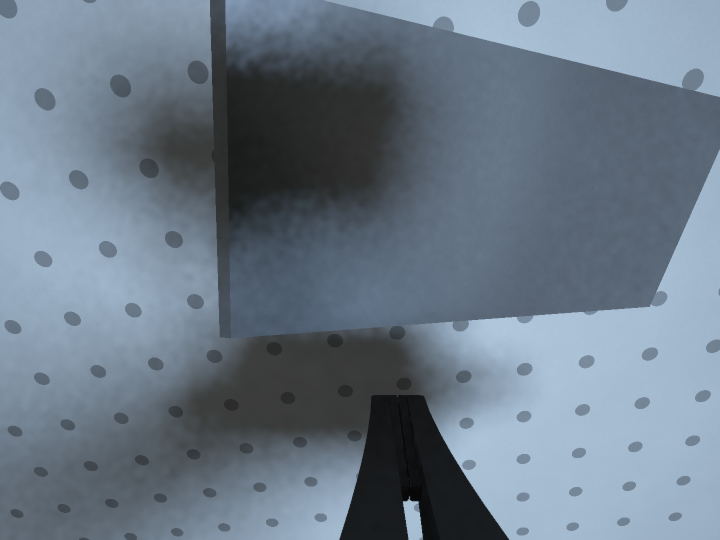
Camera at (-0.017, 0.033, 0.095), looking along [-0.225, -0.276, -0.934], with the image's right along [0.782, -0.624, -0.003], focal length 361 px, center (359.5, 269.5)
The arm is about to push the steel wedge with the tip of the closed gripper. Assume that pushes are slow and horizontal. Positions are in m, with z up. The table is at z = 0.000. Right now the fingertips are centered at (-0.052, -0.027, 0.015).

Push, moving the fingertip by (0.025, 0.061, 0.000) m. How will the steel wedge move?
It slides, and turns clockwise by about 30° (seen from above).

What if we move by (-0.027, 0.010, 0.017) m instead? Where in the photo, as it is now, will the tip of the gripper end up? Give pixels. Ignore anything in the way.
(288, 477)

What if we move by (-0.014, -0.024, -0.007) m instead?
(404, 453)

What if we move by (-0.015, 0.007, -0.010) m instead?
(341, 387)

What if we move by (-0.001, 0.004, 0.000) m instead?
(386, 393)
